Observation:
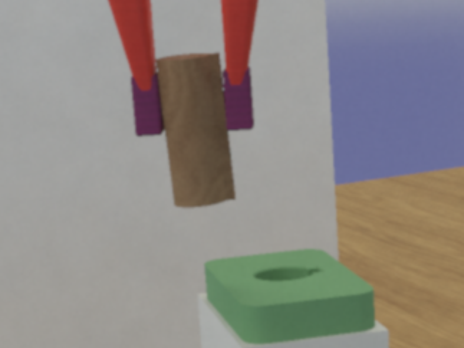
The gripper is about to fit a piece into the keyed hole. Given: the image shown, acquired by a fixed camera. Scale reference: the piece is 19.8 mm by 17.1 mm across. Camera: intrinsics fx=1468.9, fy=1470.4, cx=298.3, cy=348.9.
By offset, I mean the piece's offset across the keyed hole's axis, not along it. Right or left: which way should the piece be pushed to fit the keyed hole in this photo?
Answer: It should be pushed to the right.
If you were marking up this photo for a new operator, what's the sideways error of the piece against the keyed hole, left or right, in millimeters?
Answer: Left, 25 mm
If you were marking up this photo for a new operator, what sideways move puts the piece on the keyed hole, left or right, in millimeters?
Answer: Right, 25 mm
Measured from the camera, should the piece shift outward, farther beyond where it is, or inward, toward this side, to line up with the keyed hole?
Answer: Outward
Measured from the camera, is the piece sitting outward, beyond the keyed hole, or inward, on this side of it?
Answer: Inward
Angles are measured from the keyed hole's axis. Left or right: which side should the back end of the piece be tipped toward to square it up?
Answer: Right
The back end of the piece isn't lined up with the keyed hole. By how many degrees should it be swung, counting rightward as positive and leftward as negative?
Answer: +2°
